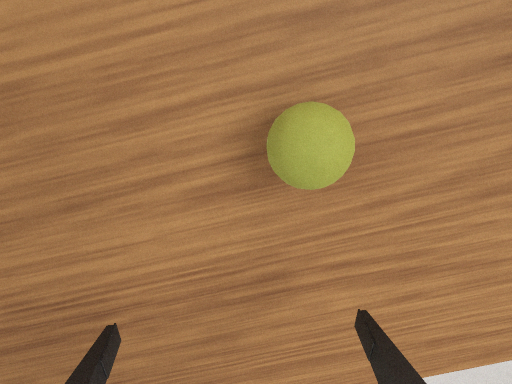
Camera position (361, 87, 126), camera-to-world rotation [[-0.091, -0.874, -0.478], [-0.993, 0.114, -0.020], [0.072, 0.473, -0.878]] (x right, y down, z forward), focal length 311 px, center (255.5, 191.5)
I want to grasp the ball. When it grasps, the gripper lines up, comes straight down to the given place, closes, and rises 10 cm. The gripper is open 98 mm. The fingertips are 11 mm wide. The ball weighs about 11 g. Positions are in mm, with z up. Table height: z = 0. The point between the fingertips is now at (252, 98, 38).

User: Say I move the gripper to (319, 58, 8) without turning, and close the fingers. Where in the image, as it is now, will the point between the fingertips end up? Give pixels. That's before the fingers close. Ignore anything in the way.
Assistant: (316, 137)

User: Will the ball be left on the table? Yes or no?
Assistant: No
